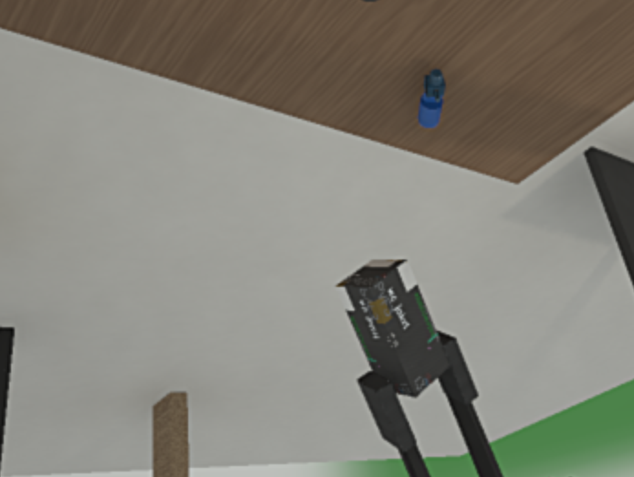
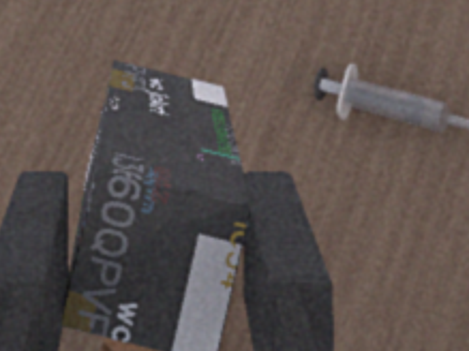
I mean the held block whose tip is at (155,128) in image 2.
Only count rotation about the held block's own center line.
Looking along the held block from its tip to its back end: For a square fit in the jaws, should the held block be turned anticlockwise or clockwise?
Clockwise
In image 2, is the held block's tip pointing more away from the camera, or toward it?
Away
